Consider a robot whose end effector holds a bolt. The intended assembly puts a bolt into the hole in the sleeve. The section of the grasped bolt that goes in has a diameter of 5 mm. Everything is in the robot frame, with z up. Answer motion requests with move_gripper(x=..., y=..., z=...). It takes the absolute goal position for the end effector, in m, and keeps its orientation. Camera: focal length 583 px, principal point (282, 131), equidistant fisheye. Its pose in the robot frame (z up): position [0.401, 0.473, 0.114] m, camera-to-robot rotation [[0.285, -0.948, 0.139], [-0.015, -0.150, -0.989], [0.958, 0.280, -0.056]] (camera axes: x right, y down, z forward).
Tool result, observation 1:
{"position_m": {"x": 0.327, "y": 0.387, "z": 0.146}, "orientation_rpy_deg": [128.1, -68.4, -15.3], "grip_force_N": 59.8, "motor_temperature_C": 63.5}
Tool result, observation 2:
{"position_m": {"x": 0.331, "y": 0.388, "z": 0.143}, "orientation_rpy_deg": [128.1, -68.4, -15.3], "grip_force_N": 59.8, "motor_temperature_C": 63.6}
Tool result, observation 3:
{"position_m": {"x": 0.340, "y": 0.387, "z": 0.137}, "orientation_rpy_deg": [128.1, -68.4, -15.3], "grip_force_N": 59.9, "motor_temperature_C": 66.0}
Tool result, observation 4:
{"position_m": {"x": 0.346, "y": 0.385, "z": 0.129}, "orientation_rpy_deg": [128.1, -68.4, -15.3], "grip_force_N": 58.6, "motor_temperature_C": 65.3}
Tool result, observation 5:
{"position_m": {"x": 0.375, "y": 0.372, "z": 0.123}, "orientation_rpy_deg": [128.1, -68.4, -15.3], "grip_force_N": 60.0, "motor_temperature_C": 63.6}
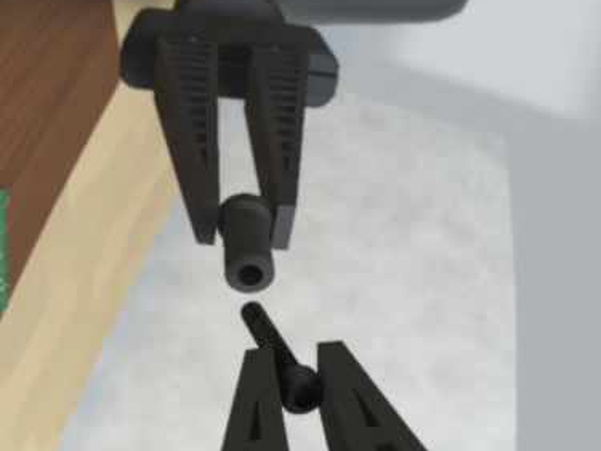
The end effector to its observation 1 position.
move_gripper(x=0.327, y=0.387, z=0.146)
